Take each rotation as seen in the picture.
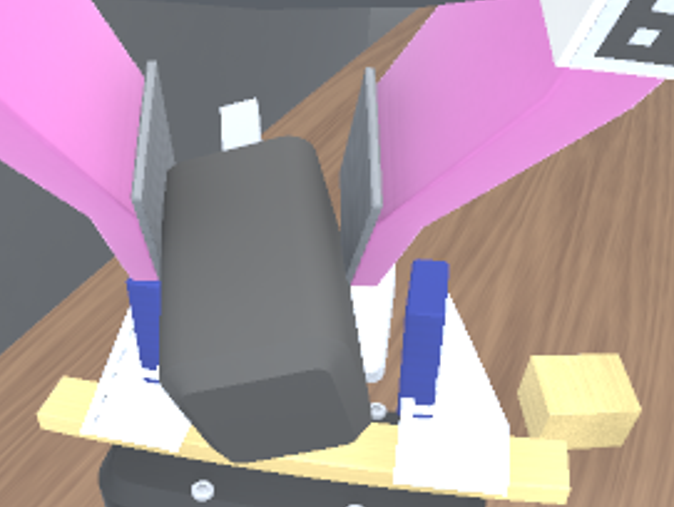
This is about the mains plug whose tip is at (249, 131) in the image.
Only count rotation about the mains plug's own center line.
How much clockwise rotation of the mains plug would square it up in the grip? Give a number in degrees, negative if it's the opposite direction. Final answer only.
17
